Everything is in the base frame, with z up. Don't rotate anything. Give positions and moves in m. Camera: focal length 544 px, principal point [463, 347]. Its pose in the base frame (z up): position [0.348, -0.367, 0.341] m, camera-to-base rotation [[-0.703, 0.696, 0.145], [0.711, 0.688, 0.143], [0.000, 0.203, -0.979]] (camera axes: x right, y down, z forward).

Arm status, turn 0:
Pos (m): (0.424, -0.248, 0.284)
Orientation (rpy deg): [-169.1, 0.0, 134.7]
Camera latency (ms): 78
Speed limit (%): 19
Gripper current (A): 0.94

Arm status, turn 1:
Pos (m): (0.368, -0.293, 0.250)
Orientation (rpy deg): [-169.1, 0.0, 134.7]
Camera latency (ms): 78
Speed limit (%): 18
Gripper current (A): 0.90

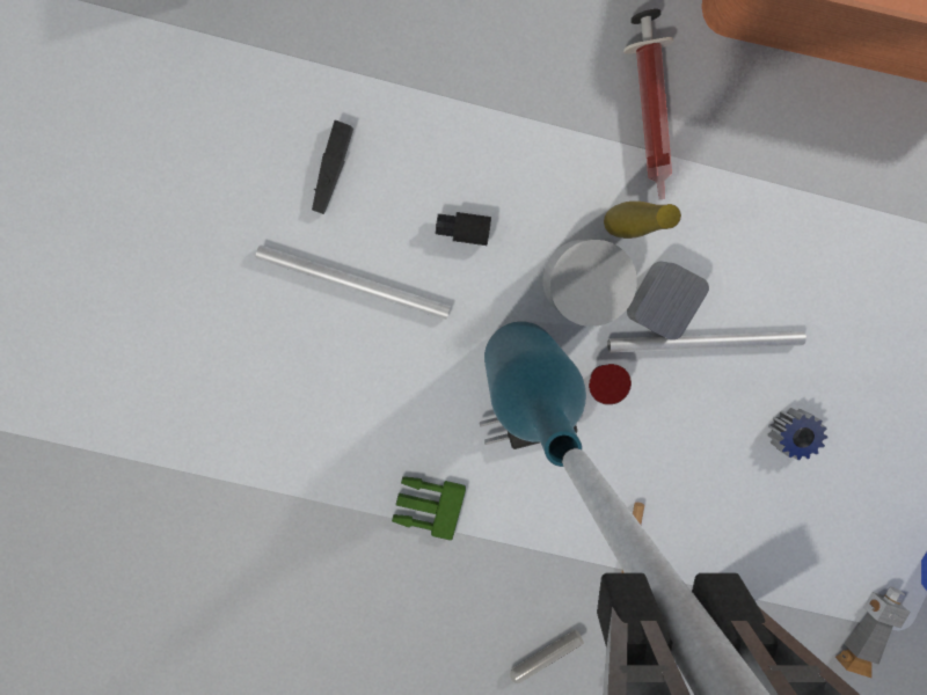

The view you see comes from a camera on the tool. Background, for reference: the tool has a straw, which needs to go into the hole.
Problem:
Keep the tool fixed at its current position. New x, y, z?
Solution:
(0.368, -0.293, 0.250)
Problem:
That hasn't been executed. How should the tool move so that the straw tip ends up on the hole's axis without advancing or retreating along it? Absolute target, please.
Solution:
(0.370, -0.294, 0.250)
